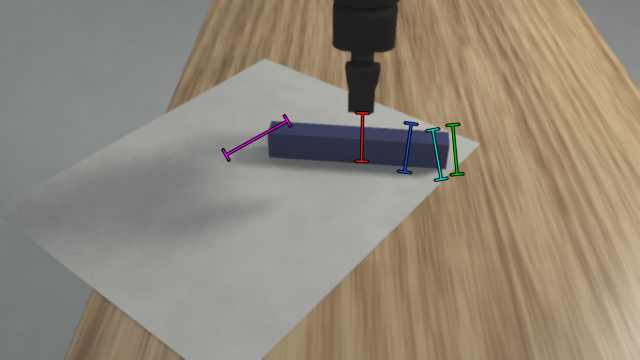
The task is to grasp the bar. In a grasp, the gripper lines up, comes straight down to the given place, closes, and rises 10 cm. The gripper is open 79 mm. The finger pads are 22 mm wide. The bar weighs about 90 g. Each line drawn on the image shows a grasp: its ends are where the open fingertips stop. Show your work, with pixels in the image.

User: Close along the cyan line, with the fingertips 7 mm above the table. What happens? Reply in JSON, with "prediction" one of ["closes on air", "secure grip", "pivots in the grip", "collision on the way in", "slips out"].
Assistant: Open fingertips: [441, 179] and [432, 129]
Way in: clear.
The fingers overlap it by 21 mm from their tips.
Width at the pads: 21 mm
Once gripped, the pads press on it head-on.
Weight: about 90 g
Center of mass: [357, 144], 77 mm horizontally from the middle of where it's gripped
The pads can hold that.
Answer: {"prediction": "secure grip"}
